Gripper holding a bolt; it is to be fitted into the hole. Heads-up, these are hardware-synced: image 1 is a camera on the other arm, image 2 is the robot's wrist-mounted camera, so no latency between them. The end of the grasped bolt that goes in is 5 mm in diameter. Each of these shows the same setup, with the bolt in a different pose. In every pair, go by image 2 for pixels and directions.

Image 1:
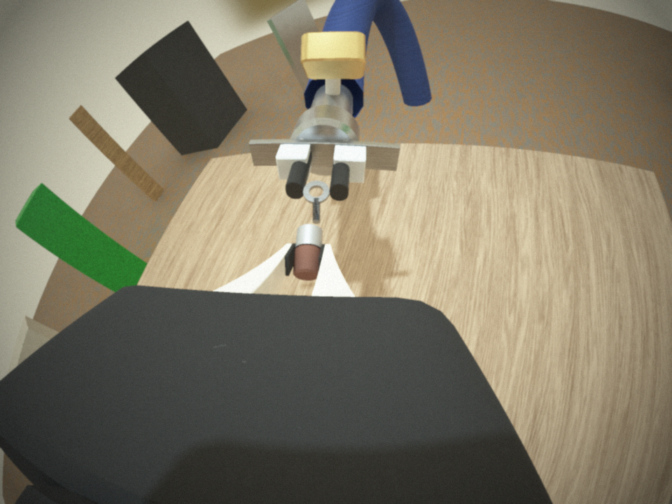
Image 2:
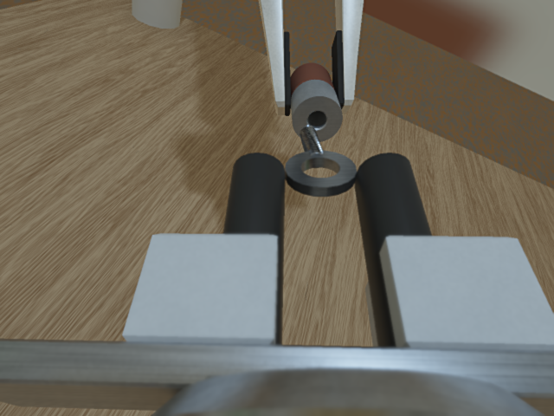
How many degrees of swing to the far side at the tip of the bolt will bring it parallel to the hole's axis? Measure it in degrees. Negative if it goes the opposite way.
-3

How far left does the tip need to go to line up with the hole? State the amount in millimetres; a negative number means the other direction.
-4

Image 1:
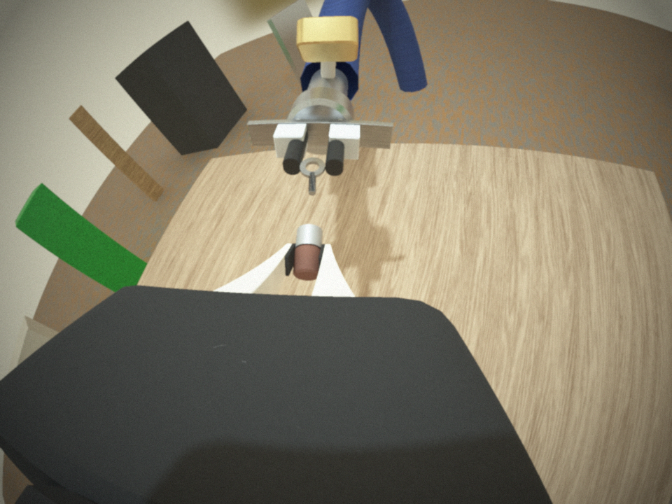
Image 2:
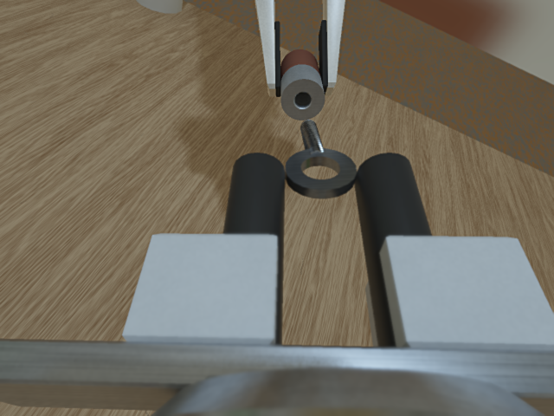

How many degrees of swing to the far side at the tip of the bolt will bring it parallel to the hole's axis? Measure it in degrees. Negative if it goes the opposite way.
-1

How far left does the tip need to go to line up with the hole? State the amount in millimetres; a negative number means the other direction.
1

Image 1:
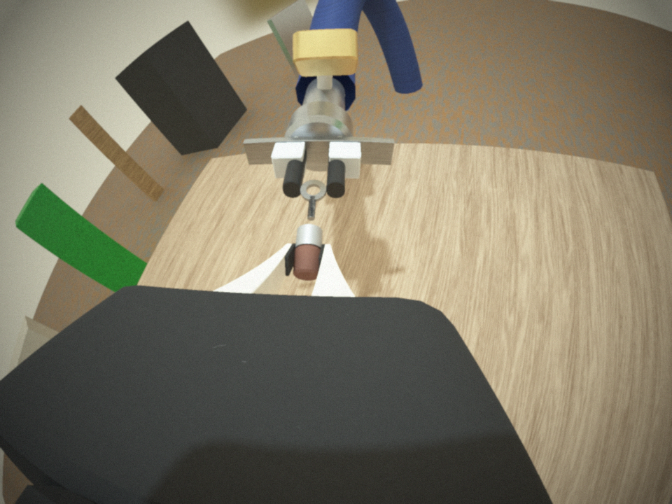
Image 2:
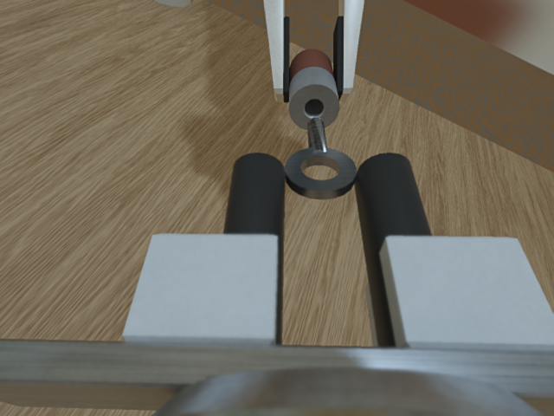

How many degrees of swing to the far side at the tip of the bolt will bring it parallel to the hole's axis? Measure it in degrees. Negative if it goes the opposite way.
0

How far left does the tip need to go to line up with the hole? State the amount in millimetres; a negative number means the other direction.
0

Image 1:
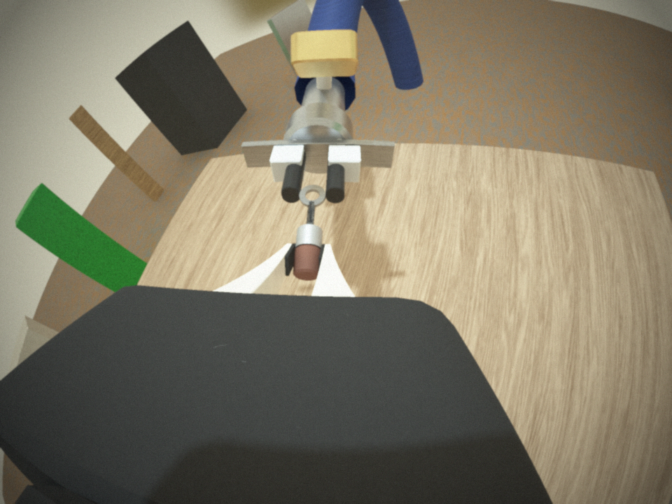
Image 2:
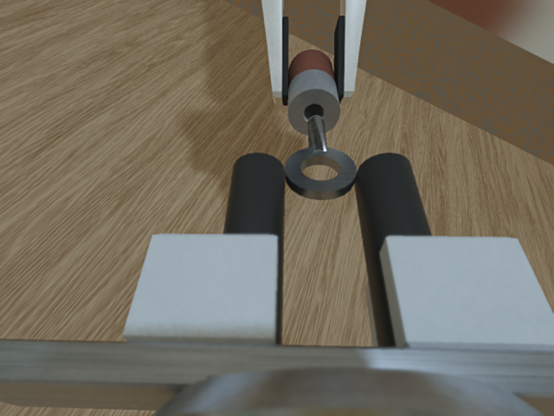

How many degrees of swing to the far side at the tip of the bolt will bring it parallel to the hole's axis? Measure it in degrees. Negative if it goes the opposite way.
0

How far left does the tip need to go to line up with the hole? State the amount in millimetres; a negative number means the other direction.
0
